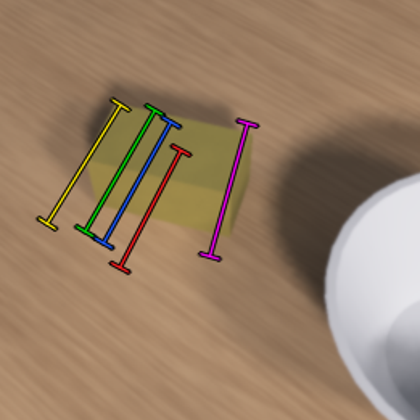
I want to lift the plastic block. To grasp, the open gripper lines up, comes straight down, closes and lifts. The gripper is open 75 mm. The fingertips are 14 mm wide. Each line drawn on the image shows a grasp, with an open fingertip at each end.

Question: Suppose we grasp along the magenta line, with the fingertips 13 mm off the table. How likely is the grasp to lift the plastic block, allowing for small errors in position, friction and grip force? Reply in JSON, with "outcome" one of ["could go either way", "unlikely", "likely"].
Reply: {"outcome": "likely"}
